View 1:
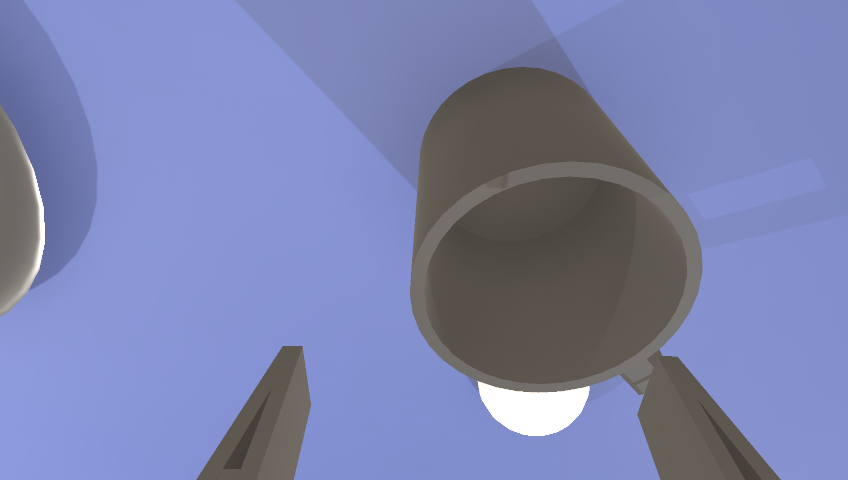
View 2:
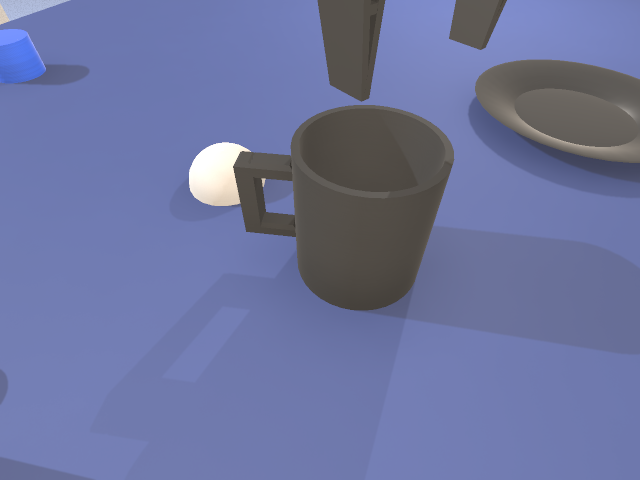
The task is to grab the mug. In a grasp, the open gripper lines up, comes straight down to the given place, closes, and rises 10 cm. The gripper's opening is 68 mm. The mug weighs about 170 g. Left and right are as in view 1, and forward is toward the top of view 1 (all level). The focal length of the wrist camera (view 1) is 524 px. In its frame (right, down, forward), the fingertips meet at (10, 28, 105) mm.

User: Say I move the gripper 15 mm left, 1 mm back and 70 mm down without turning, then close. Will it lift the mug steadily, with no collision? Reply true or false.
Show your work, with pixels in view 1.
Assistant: Open fingertips: (307, 212) and (523, 217)
Their height above the table: 37 mm
Way in: clear.
The fingers overlap it by 41 mm from their tips.
Width at the pads: 5 mm
Once gripped, the pads press on it about 10° from head-on.
Weight: about 170 g
Center of mass: (537, 219), 37 mm horizontally from the middle of where it's gripped
The pads can hold that.
Answer: true

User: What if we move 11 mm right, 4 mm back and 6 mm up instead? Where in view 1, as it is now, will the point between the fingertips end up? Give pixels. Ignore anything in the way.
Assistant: (535, 420)

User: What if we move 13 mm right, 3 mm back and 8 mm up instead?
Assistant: (547, 425)
